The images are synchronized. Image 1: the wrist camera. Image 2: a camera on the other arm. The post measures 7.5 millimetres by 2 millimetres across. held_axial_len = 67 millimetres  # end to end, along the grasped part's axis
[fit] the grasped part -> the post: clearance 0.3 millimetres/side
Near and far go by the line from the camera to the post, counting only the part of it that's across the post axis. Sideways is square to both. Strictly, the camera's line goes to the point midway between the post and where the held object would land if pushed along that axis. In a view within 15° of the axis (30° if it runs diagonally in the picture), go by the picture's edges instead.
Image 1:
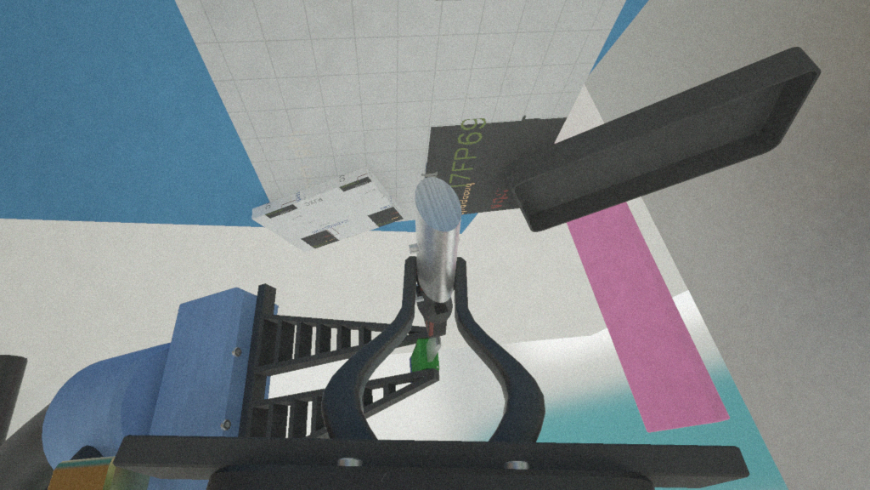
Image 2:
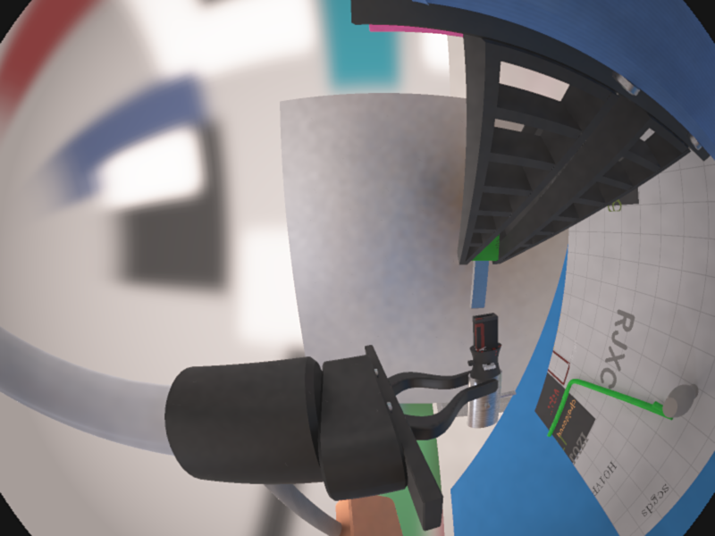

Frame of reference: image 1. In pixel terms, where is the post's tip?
(438, 336)

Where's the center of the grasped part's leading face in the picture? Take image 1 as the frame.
(433, 323)

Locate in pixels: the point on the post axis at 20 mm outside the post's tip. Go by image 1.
(447, 318)

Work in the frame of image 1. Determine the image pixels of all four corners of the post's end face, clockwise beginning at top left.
(436, 328), (438, 328), (440, 344), (437, 344)

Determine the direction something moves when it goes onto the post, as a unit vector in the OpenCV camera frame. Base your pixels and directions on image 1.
[-0.16, 0.50, 0.85]

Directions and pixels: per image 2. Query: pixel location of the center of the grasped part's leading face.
(485, 315)

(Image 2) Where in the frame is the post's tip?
(477, 308)

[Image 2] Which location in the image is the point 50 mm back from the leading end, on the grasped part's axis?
(484, 399)

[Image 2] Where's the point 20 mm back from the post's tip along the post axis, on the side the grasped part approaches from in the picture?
(472, 344)

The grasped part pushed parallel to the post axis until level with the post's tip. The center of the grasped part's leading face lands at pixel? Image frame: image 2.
(485, 309)

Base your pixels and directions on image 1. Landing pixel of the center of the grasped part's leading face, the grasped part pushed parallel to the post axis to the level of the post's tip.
(432, 326)

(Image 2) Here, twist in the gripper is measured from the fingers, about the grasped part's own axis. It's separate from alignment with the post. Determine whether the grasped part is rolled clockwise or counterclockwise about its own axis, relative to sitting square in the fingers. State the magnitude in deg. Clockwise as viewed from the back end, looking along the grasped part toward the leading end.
Counterclockwise, 16 degrees

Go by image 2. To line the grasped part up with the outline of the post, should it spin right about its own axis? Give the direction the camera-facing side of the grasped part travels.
Yes

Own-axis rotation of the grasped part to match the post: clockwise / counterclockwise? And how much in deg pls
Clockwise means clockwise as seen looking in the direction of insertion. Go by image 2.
Clockwise, 9 degrees

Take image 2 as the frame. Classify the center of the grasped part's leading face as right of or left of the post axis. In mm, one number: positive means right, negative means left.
4.6

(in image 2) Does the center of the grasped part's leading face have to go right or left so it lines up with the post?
Left

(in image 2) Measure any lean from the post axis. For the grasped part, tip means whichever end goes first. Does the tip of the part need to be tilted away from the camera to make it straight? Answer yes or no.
no

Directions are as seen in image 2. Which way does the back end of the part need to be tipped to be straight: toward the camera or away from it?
The back end needs to be tipped away from the camera.

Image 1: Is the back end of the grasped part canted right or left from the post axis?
Left
